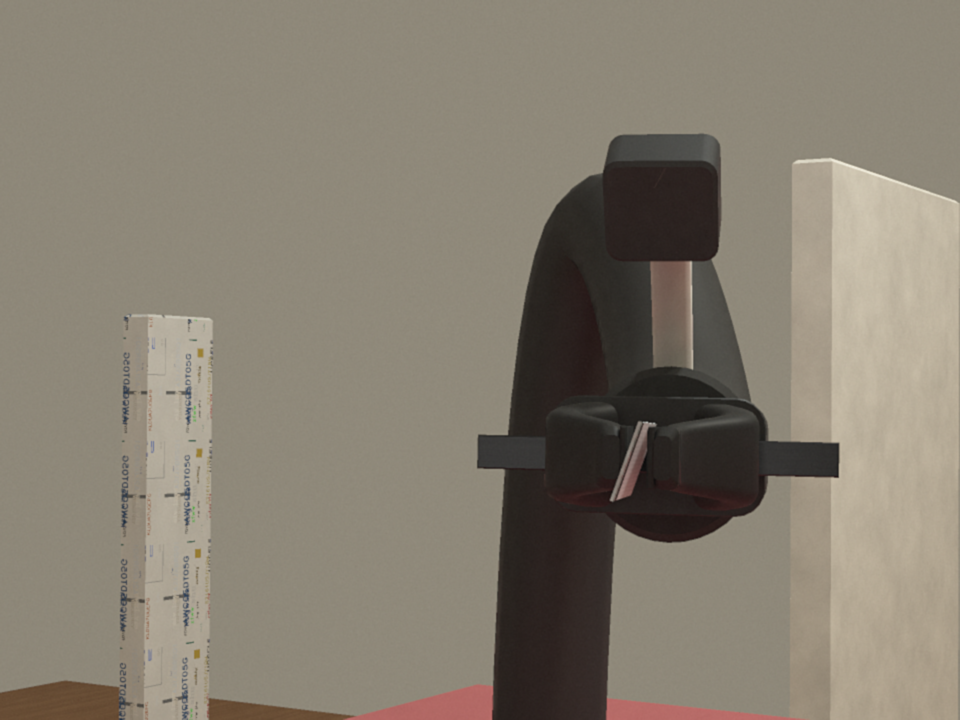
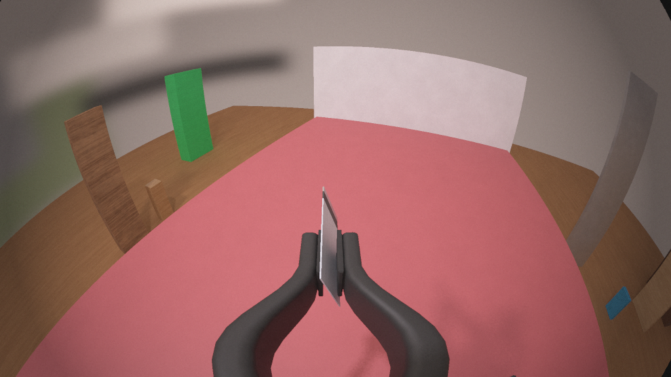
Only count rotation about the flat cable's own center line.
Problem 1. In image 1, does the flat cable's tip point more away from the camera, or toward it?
toward

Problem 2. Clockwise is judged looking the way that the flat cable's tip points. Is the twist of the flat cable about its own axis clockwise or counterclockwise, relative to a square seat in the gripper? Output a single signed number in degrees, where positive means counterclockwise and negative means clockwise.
19

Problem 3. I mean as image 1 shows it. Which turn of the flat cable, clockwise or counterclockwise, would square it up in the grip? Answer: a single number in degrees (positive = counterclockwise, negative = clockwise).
19

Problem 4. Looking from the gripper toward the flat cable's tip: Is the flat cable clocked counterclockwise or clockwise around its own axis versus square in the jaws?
counterclockwise

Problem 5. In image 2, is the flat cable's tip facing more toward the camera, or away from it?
away

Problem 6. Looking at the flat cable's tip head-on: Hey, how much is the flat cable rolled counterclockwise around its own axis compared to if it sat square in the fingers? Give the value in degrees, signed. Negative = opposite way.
-19
